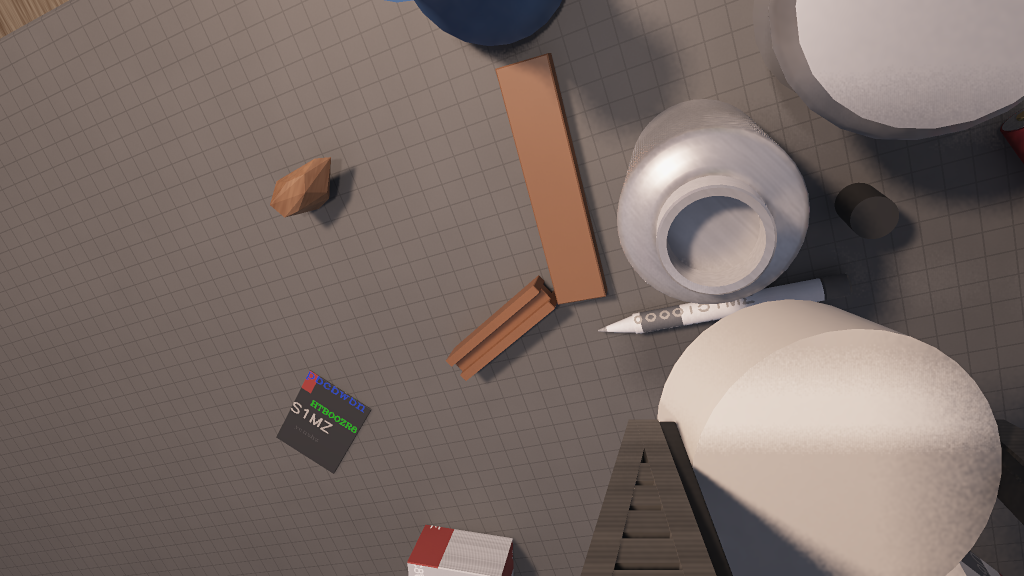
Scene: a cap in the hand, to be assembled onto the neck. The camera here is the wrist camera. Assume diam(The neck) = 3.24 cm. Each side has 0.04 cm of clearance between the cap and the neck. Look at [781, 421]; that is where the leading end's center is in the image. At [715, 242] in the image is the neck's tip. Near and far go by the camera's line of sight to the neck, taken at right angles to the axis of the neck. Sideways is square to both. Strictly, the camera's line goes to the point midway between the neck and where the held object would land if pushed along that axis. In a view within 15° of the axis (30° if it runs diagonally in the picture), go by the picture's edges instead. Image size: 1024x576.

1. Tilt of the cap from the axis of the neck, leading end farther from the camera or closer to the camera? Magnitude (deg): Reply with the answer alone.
Farther, 7 degrees
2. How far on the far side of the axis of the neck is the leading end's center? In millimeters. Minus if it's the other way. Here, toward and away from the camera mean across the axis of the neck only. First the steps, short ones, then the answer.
Leading end at [781, 421], neck at [715, 242]
Gap along the axis ≈ 91.4 mm
Pushed straight on, it lands at [725, 237]
Its miss has a component of 2.1 px closer to the camera
Scale that way ≈ 3.42 px/mm
Offset = 2.1 / 3.42 = 0.6 mm
Final answer: -0.6
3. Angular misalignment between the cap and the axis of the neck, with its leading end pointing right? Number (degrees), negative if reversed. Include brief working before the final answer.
Leading end at [781, 421]
10 mm back along its center line: [814, 451]
If it were straight, that would be at [794, 464]
The difference has a component of 23.1 px right
At about 8.3 px/mm, that's 23.1 / 8.3 = 2.8 mm
Its back end leans asin(2.8 / 10) = 16° that way, so its leading end points left
Final answer: -16
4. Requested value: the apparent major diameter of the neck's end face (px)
117 px
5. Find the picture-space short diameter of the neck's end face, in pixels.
105 px
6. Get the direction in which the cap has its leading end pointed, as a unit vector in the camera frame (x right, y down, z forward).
[0.00, -0.17, 0.99]
